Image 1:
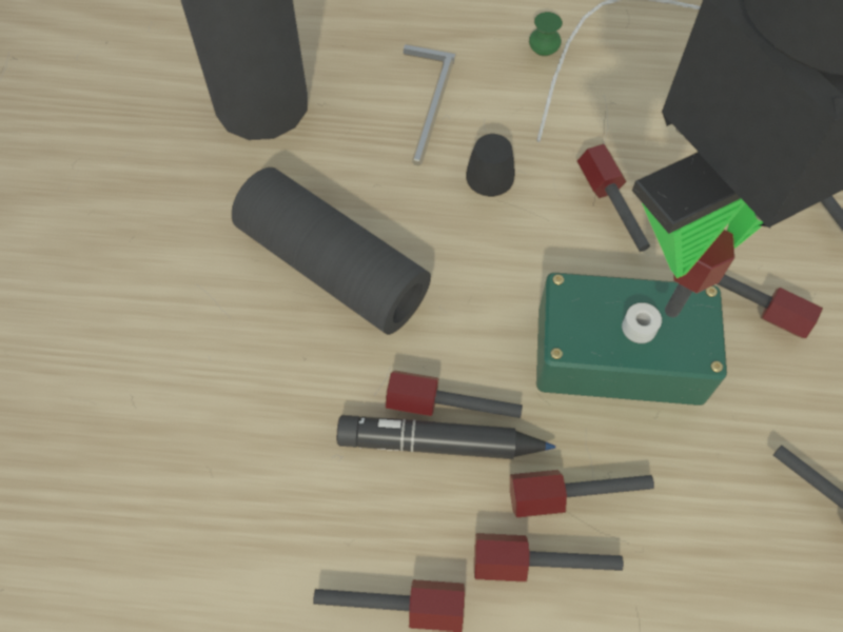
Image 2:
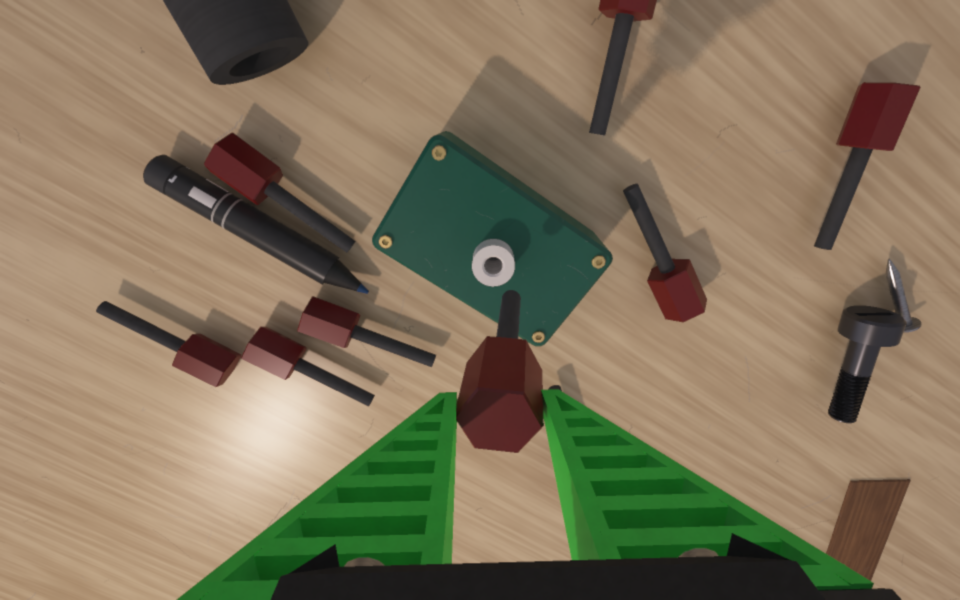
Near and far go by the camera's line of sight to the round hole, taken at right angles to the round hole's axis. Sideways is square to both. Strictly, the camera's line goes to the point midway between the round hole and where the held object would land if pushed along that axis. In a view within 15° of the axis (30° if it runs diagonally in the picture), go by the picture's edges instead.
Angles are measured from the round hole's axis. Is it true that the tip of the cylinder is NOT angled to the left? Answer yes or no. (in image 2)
yes

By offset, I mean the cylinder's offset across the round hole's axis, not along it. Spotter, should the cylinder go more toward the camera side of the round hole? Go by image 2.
Yes

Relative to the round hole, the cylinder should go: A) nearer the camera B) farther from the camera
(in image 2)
A

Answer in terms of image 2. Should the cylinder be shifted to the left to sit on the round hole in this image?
Yes

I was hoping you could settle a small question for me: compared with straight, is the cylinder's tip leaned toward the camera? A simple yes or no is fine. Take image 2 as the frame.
Yes

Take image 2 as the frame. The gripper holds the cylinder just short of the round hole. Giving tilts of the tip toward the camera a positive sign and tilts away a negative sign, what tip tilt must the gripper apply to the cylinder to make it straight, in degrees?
-3°
